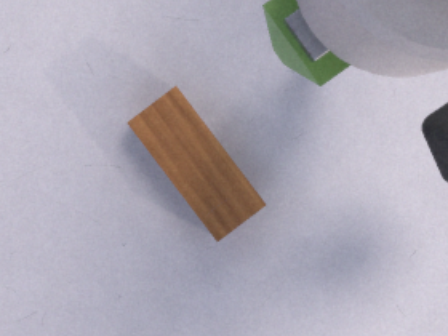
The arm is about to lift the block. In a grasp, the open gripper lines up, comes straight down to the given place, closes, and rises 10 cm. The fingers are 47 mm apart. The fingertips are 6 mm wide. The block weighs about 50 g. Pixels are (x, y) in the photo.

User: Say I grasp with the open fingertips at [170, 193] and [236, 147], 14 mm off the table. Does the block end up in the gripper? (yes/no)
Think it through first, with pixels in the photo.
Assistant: Way in: clear.
The fingers overlap it by 14 mm from their tips.
Width at the pads: 34 mm
Once gripped, the pads press on it head-on.
Weight: about 50 g
Center of mass: [195, 163], 6 mm horizontally from the middle of where it's gripped
The pads can hold that.
Answer: yes
